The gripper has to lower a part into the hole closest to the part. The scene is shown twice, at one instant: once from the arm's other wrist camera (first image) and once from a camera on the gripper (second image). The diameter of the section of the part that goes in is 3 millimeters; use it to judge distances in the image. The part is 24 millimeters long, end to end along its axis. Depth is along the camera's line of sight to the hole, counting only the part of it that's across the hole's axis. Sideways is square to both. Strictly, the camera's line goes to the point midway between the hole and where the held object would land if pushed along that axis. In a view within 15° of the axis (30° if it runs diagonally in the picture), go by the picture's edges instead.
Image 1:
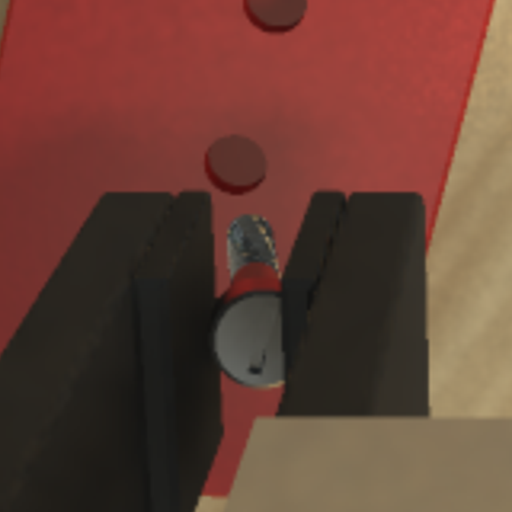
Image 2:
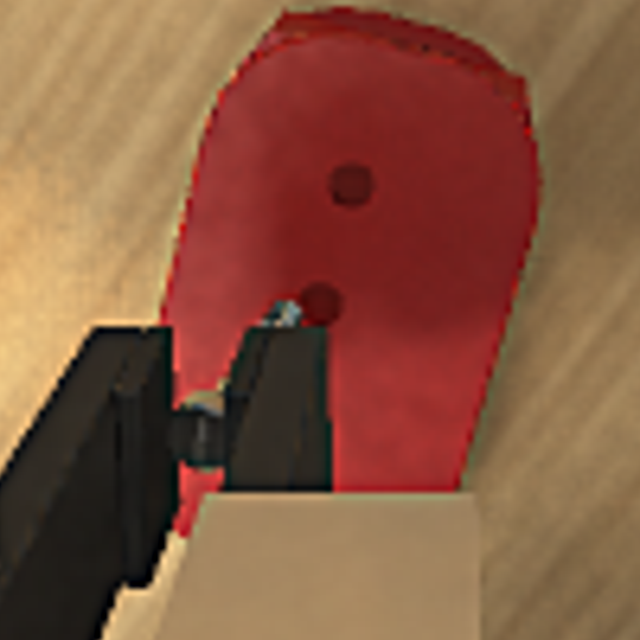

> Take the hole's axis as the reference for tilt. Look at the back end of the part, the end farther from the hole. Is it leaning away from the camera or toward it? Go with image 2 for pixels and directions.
Away

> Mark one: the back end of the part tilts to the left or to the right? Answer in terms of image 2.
left

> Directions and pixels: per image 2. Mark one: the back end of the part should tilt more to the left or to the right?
right

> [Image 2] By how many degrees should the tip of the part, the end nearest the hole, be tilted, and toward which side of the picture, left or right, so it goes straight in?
8° to the left

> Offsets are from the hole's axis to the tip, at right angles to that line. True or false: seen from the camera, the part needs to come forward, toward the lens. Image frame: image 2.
False

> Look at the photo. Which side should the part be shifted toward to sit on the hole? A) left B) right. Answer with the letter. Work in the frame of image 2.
B
